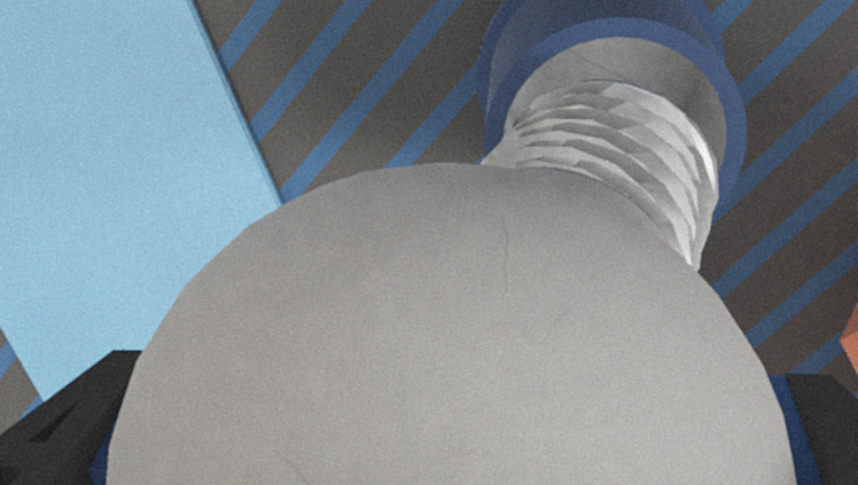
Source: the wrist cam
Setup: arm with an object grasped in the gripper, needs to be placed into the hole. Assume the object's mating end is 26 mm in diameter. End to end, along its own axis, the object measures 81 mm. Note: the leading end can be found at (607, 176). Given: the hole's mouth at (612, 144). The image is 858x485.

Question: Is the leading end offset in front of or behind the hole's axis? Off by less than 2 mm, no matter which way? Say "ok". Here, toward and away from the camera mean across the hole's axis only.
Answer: ok

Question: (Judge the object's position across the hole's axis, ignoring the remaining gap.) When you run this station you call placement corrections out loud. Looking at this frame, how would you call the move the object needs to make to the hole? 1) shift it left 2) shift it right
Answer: 2

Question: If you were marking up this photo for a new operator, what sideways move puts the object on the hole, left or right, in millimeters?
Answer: Right, 1.4 mm

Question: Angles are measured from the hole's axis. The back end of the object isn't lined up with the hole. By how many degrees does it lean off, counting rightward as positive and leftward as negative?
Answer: -17°

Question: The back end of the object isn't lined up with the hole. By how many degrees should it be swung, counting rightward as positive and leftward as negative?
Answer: +17°

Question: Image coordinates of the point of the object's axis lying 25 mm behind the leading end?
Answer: (552, 282)

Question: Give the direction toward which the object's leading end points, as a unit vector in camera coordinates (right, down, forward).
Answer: [0.40, -0.45, 0.80]

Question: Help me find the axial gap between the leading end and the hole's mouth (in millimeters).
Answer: 7.2

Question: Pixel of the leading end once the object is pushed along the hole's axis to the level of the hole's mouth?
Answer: (603, 154)

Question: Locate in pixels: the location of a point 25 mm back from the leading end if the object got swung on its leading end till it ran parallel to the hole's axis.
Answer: (625, 275)
